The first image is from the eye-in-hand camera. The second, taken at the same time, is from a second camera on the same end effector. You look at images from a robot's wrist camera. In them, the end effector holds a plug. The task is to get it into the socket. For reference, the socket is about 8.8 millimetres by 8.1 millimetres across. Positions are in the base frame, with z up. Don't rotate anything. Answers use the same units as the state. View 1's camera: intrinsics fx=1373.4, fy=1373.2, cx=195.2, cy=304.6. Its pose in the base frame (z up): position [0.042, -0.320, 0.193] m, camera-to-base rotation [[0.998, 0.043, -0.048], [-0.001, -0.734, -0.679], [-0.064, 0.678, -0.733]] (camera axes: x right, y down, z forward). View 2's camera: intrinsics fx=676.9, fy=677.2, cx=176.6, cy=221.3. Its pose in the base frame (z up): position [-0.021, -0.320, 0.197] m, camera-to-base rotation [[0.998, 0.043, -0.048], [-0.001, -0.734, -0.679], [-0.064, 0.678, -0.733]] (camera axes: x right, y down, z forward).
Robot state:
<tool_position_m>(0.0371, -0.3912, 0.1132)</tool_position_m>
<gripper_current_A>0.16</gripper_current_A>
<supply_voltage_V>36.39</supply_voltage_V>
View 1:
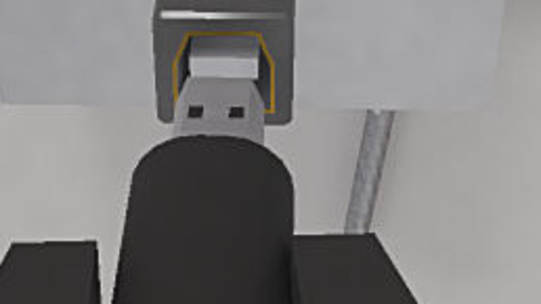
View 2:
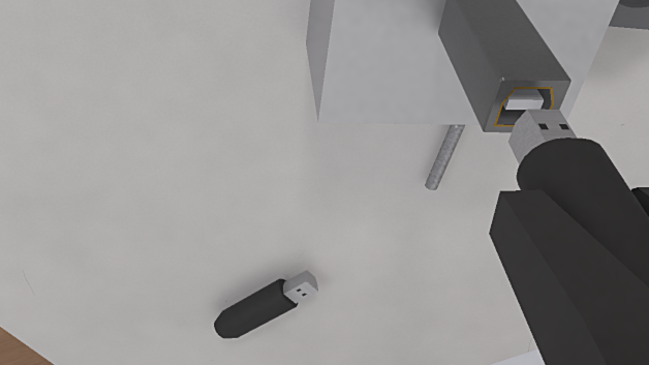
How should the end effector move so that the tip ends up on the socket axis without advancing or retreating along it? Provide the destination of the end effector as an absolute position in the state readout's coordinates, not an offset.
(0.0371, -0.3912, 0.1132)
